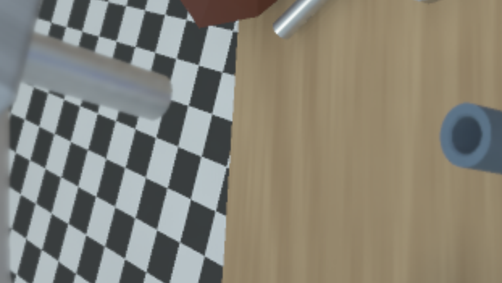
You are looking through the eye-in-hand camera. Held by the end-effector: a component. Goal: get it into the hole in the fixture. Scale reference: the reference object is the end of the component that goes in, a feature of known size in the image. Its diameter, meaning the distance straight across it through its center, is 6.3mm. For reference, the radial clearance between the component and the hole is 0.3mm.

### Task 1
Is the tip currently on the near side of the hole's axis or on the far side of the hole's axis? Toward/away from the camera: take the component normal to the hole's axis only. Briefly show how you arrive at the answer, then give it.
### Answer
Tip at (157, 97), hole at (464, 134)
Gap along the axis ≈ 66.1 mm
Pushed straight in, it lands at (459, 154)
Its miss has a component of 2.8 px to the far side
Scale that way ≈ 4.42 px/mm
Offset = 2.8 / 4.42 = 0.6 mm
So: far side
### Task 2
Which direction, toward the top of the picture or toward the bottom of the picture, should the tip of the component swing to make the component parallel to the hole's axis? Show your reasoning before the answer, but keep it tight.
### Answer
Tip at (157, 97)
10 mm back along its center line: (98, 79)
If it were straight, that would be at (94, 86)
The difference has a component of 7.7 px toward the top of the picture
At about 7.81 px/mm, that's 7.7 / 7.81 = 1.0 mm
Its tail end leans asin(1.0 / 10) = 6° that way, so its tip points toward the bottom of the picture
So: up
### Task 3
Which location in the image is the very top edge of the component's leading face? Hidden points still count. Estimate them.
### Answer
(163, 75)
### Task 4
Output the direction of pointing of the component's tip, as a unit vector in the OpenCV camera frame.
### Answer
[0.67, 0.35, 0.65]
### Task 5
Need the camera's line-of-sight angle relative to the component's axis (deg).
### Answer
53
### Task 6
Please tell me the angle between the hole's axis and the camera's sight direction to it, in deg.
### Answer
39
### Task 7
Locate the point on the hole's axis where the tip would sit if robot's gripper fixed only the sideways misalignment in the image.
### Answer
(165, 72)
